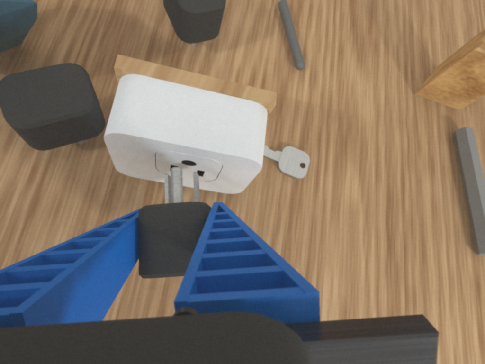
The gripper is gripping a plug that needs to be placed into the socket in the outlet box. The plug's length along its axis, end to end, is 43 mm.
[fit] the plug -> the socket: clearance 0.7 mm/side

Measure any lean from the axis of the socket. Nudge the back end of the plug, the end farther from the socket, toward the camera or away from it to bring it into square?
Toward the camera
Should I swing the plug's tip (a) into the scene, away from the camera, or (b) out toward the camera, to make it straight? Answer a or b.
a
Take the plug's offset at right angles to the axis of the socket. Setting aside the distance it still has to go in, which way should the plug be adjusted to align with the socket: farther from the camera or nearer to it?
Farther
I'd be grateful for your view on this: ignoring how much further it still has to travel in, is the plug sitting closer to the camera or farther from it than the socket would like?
closer
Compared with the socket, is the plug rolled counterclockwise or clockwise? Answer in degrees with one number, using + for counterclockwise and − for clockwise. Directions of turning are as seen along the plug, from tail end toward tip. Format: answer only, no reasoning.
+14.8
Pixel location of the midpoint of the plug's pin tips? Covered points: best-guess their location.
(179, 171)
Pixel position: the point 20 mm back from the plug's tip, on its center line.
(180, 217)
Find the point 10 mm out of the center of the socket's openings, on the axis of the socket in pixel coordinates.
(184, 187)
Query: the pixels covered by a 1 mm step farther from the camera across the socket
0.7
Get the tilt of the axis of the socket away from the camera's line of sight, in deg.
70.0
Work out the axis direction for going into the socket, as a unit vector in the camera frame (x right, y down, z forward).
[0.11, -0.94, 0.32]
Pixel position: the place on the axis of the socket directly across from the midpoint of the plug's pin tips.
(185, 179)
